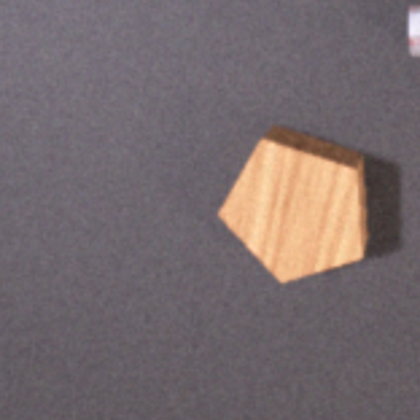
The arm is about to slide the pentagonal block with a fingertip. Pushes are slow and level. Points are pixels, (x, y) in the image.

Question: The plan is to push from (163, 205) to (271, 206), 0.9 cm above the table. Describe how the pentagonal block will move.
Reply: It slides along with almost no turn.
